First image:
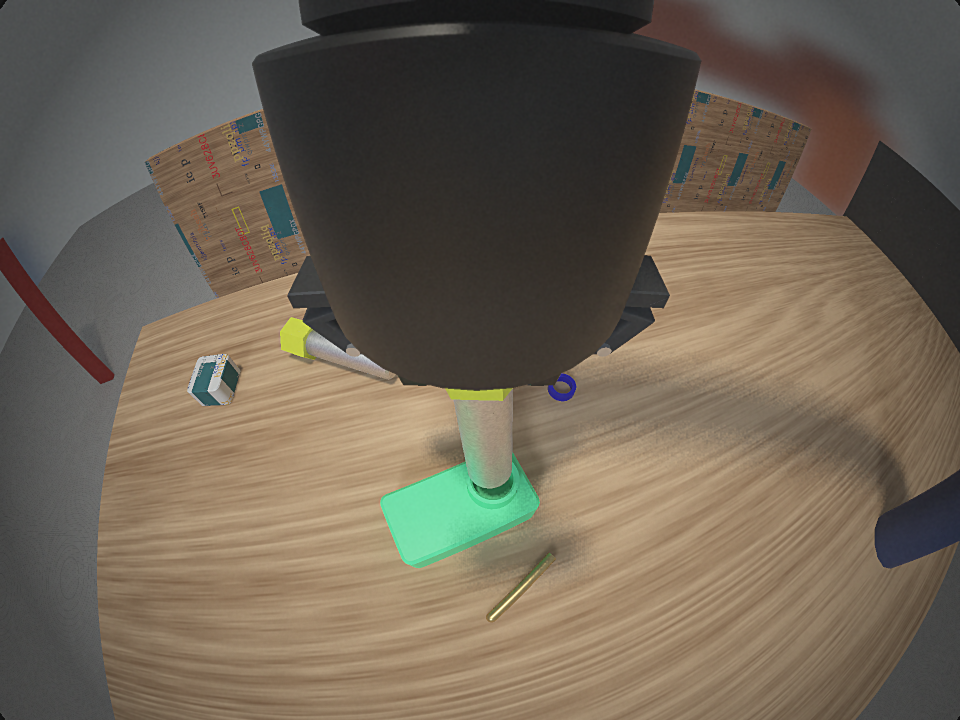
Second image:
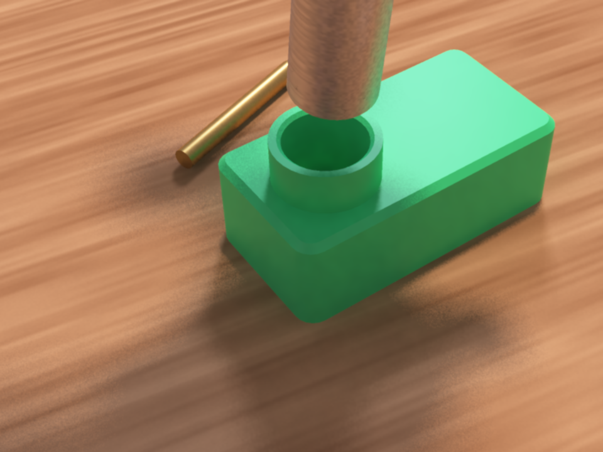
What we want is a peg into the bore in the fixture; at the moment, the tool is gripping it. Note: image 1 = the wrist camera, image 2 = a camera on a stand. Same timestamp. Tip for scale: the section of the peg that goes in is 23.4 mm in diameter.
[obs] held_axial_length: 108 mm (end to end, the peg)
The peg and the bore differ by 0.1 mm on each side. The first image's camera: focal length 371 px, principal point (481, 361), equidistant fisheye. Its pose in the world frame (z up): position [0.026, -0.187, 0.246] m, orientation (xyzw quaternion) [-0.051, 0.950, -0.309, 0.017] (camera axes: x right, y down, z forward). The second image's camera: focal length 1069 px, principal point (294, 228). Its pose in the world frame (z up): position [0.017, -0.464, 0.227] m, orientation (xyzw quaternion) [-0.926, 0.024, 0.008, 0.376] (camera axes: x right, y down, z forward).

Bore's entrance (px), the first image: (492, 478)
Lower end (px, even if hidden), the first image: (489, 469)
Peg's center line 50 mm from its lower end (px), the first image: (484, 416)
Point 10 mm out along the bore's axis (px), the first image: (493, 472)
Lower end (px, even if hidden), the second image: (332, 91)
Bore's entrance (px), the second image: (325, 137)
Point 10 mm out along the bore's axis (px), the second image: (324, 107)
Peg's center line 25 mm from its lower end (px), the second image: (340, 15)
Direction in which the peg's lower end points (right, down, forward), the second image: [-0.05, 0.60, 0.80]
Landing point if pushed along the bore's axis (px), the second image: (333, 136)
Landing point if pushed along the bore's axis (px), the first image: (489, 478)

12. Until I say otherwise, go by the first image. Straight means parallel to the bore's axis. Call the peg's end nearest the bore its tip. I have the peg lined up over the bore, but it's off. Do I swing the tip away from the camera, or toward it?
Away from the camera.

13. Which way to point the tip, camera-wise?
Away from the camera.

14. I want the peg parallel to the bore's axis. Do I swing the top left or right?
Right

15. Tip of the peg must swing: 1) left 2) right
1

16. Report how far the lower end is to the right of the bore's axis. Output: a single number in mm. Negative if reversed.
-2

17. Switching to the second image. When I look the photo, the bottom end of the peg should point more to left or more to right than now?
right

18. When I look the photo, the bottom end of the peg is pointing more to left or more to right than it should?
left

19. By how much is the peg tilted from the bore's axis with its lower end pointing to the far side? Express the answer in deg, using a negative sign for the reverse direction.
7

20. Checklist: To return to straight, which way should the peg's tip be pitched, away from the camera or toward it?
The tip should be pitched 7° toward the camera.
